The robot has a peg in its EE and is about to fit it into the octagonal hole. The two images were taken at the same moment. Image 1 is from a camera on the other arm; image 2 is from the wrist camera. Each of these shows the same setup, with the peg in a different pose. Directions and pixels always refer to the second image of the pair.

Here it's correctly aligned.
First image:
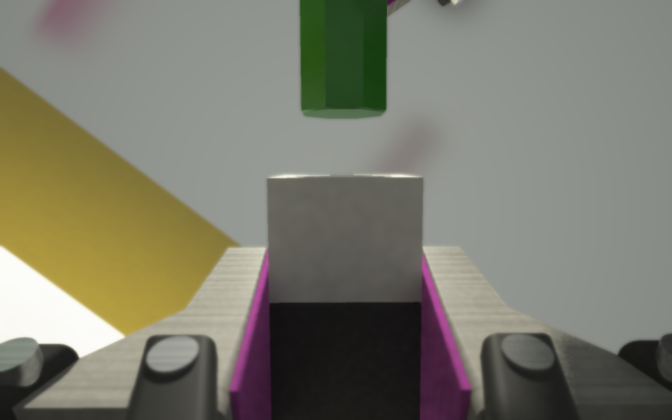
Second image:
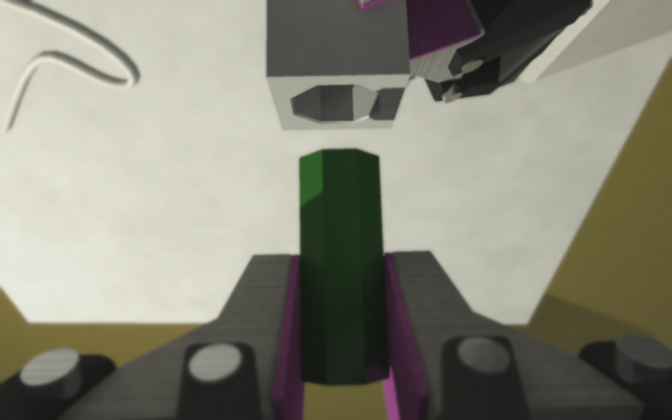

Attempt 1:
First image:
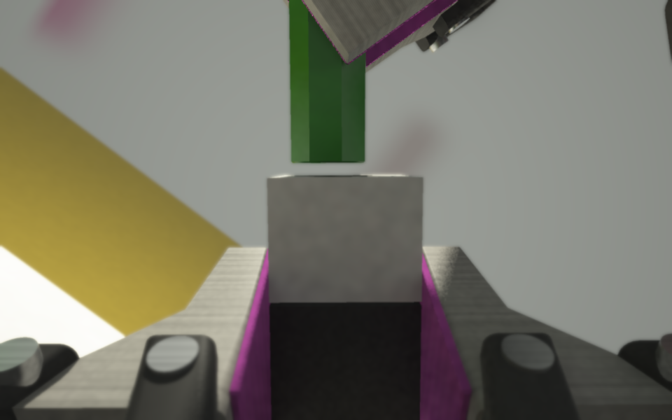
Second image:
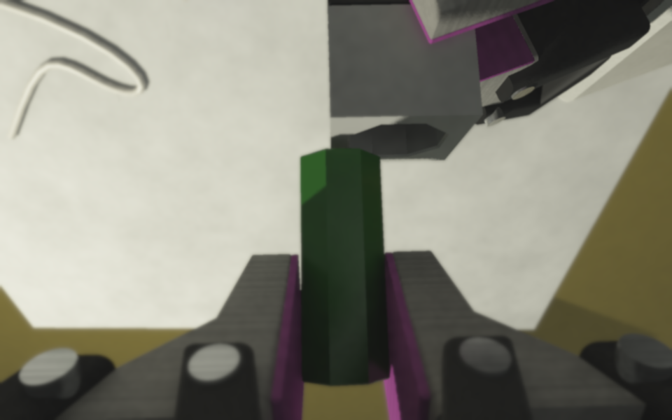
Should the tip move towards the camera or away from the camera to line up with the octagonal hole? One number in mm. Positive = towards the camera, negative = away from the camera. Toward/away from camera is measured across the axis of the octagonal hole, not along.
1.5

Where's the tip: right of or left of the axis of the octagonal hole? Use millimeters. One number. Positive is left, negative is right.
9.1
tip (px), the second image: (338, 160)
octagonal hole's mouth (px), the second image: (395, 142)

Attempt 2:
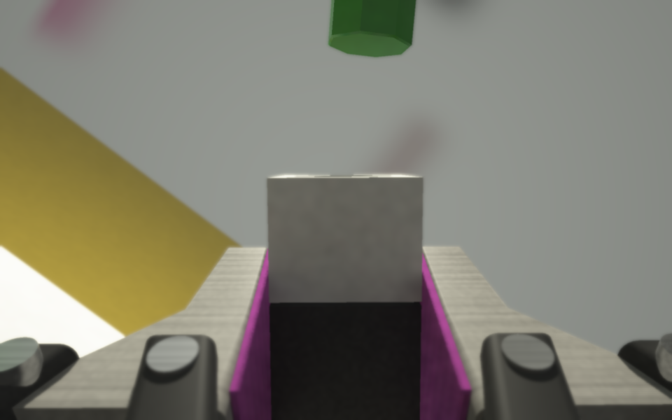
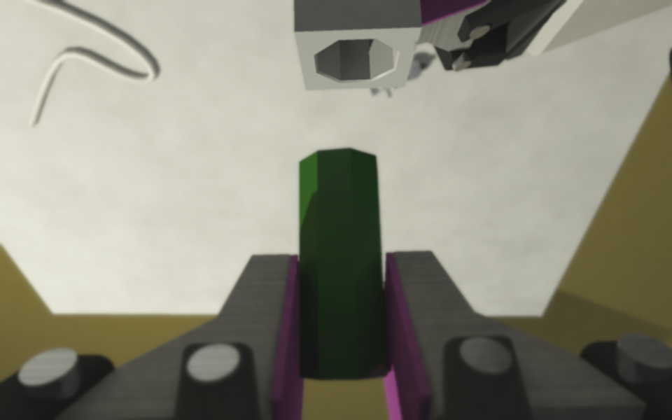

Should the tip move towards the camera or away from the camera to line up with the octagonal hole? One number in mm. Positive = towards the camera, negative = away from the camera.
-4.2

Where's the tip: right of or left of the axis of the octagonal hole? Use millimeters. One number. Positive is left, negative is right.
3.5
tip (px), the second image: (339, 163)
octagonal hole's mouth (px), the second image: (356, 62)

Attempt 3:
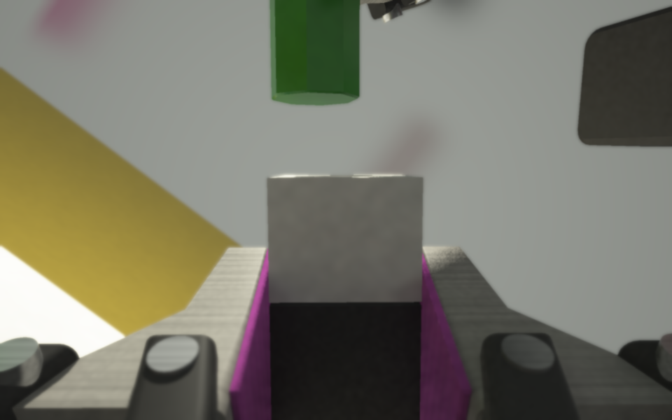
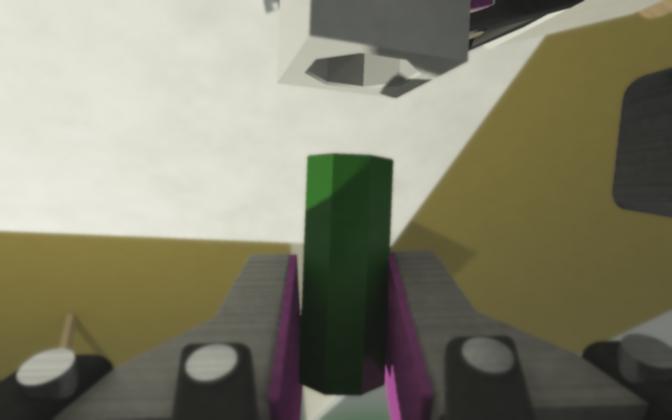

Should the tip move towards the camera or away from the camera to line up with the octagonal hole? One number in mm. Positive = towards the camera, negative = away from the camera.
4.1

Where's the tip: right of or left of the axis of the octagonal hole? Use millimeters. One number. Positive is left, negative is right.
1.3
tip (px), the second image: (349, 158)
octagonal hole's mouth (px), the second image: (362, 73)

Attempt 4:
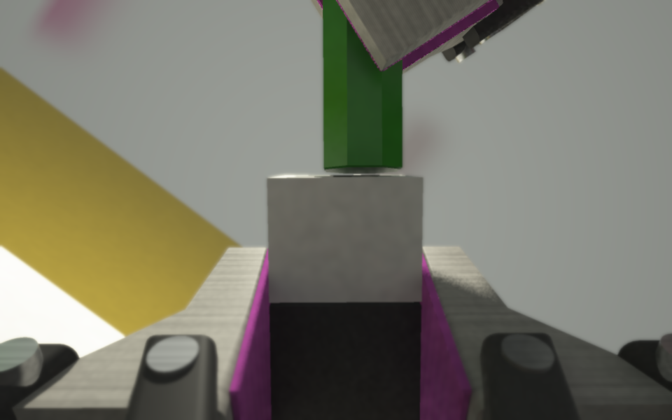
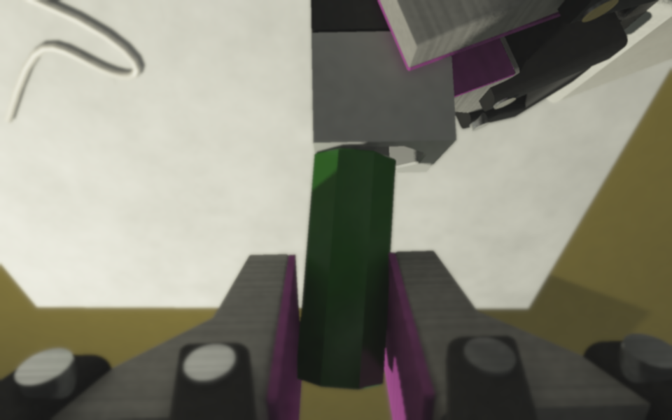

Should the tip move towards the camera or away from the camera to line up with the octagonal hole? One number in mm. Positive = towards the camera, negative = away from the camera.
-3.5

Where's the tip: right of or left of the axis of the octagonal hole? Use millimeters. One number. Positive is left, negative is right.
3.8
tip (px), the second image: (354, 159)
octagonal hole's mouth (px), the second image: (377, 159)

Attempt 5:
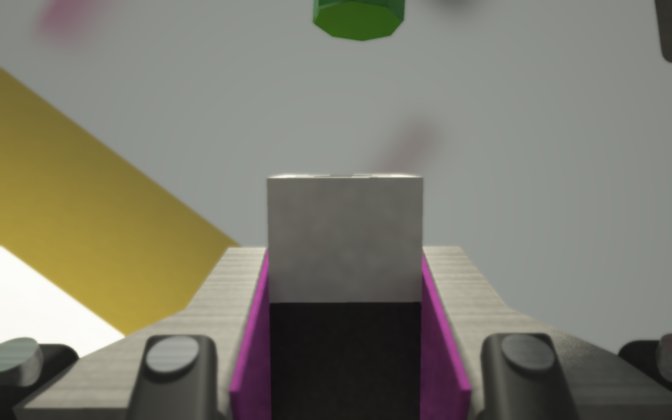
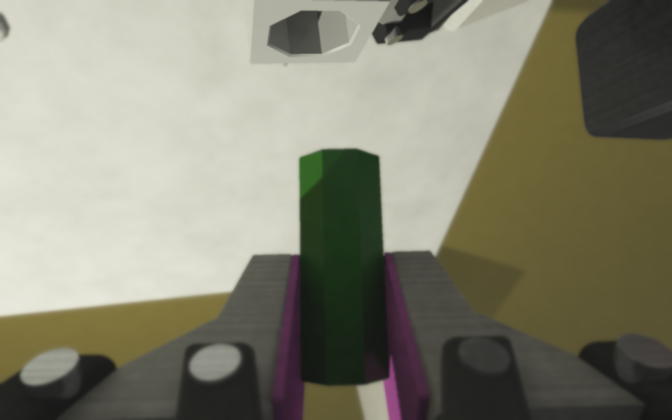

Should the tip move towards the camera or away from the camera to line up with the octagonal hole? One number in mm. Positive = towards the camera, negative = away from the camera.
-1.7

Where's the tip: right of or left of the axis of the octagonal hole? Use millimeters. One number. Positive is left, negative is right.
-1.8
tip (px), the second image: (339, 160)
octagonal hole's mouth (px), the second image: (312, 36)
